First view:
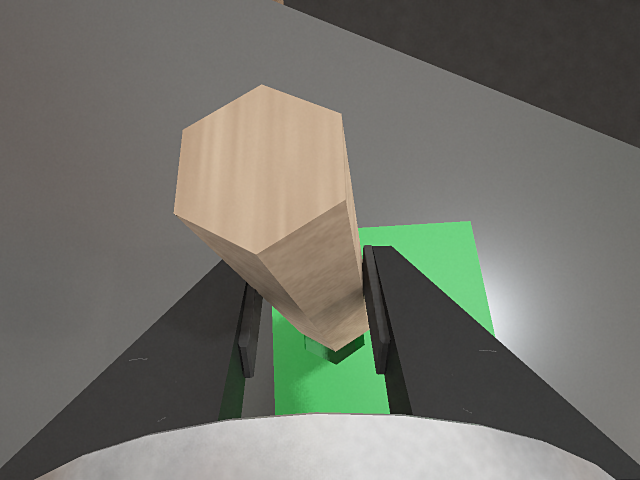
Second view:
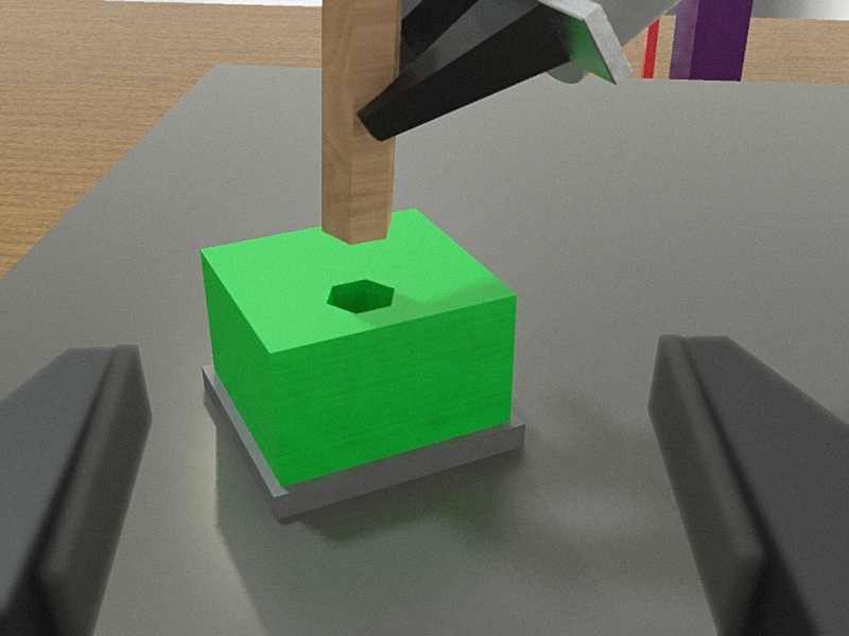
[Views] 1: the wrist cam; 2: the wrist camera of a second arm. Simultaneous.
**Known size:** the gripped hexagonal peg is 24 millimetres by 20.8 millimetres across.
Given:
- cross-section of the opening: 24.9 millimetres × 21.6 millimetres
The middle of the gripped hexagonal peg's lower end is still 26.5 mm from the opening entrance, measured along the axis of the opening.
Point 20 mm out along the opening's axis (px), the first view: [335, 318]
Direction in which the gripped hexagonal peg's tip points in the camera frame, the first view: [0.13, 0.36, 0.92]
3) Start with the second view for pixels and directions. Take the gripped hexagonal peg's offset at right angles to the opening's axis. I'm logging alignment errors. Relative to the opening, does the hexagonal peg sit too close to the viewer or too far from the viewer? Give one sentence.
It sits too close to the viewer.
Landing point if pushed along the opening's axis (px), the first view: [331, 327]
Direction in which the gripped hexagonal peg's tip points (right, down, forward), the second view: [-0.06, 0.79, 0.61]
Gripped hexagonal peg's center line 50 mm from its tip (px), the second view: [360, 80]
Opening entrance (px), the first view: [333, 329]
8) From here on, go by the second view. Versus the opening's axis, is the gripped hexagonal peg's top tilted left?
No
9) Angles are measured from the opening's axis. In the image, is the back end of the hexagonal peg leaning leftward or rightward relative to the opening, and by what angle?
Rightward, 3°
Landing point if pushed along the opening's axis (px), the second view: [359, 297]
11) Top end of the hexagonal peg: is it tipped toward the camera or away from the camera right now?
toward
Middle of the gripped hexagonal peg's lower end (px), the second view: [357, 225]
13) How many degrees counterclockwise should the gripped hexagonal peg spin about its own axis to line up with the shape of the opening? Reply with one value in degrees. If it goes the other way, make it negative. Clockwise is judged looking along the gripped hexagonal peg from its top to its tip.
3
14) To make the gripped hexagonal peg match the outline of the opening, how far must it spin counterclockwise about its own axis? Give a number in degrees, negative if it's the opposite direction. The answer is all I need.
3
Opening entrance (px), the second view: [361, 296]
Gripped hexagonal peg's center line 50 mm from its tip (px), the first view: [308, 260]
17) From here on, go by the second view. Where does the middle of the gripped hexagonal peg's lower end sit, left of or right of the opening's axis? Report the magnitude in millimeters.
Left, 0.5 mm
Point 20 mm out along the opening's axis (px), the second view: [359, 242]
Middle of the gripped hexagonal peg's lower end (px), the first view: [334, 311]
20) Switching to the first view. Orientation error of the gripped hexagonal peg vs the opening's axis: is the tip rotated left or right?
Right
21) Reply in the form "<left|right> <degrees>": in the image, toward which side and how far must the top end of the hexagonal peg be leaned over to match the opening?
right 8
